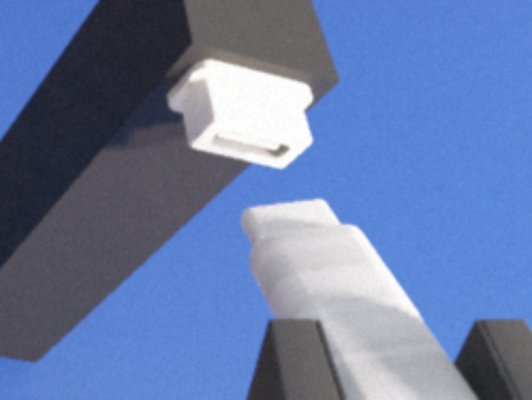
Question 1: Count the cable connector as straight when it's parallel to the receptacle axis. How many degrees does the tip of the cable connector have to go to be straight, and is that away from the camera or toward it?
16.8°, toward the camera

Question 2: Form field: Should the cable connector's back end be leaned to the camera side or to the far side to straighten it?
The back end should be leaned 16.8° to the far side.

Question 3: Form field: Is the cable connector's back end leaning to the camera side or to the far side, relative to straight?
The back end leans 16.8° to the camera side.

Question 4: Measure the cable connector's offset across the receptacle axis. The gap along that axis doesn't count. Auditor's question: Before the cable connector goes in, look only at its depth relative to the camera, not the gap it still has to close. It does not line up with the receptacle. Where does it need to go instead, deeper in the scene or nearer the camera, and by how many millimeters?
Nearer the camera, 1.4 mm

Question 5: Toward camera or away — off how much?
1.4 mm away from the camera.

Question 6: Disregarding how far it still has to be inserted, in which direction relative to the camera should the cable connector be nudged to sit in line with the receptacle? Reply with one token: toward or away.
toward

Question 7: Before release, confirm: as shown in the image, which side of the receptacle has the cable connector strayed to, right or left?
Right

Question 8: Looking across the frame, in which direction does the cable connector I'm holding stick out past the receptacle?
To the right.

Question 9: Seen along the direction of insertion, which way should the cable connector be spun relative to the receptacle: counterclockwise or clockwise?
It should be spun clockwise.

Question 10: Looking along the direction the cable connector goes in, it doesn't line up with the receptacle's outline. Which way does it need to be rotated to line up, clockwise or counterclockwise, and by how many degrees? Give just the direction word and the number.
clockwise 21.2

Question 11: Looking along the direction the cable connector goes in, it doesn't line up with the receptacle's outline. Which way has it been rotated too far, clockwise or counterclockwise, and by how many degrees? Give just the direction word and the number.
counterclockwise 21.2

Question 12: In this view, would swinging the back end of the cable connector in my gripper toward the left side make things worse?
No
